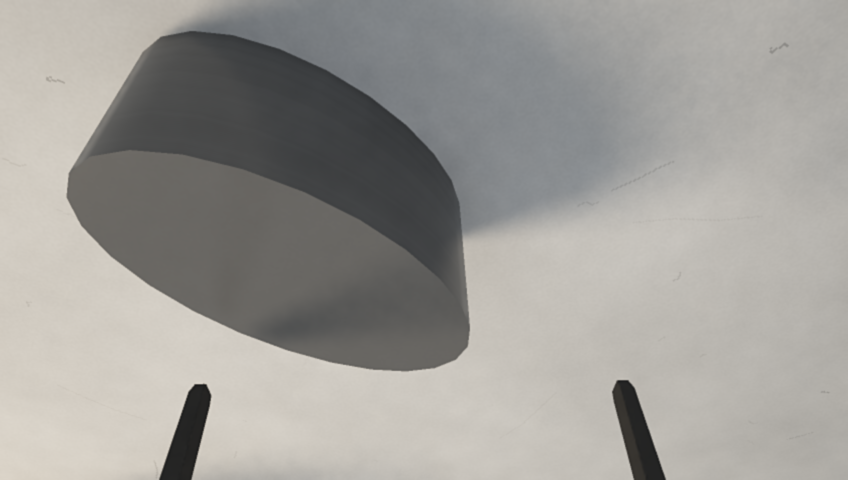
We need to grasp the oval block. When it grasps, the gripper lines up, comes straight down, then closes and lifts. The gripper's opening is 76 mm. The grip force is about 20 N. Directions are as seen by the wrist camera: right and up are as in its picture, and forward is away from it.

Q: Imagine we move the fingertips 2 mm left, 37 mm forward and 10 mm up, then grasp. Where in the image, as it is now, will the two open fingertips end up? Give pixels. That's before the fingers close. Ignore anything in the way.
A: [251, 313] and [559, 311]

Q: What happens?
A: The fingers miss it, and close on air.
